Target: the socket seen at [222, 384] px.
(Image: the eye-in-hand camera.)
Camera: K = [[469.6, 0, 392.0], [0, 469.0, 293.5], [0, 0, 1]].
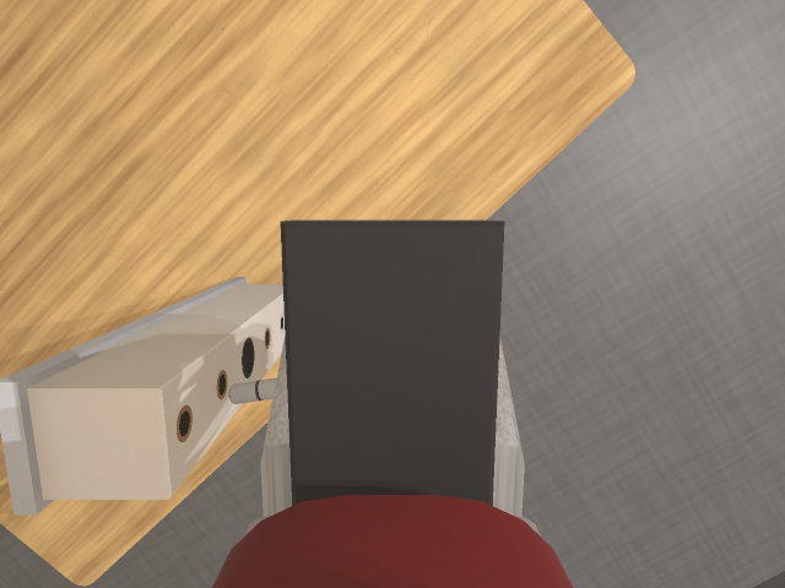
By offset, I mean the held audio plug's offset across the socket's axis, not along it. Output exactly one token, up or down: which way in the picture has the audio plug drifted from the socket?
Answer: down
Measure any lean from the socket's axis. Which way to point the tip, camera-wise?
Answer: Toward the camera.
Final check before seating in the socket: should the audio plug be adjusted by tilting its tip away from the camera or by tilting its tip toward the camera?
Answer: It should be adjusted by tilting its tip 7° toward the camera.
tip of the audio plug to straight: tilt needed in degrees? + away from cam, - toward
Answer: -7°
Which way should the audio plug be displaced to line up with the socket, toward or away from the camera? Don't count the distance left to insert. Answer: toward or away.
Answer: away
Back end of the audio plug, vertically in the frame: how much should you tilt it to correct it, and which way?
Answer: 8°, down
